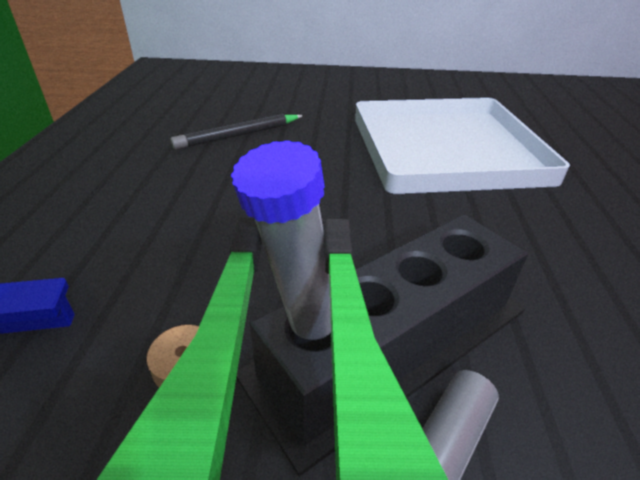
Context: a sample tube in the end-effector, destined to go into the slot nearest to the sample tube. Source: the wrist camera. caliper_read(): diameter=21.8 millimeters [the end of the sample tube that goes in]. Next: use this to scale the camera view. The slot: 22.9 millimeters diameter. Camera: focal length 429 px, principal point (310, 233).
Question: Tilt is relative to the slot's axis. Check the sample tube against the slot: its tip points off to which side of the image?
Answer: Right

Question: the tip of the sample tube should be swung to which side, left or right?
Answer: left

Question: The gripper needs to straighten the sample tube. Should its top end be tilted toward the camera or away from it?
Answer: away

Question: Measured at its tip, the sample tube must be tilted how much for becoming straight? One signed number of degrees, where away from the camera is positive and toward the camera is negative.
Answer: -9°

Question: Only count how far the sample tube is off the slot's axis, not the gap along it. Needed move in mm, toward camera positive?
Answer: 2 mm

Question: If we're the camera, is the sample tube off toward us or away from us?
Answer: away from us
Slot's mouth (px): (314, 327)
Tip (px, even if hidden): (314, 318)
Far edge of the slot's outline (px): (314, 307)
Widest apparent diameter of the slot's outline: 51 px
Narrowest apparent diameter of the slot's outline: 40 px
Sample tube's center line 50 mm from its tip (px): (295, 245)
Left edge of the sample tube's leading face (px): (292, 319)
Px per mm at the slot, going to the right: 2.2
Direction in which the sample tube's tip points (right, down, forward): [0.14, 0.67, 0.73]
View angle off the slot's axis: 39°
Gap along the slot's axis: 4 mm
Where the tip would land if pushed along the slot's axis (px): (314, 324)
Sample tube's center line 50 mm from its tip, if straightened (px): (316, 231)
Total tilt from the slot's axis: 12°
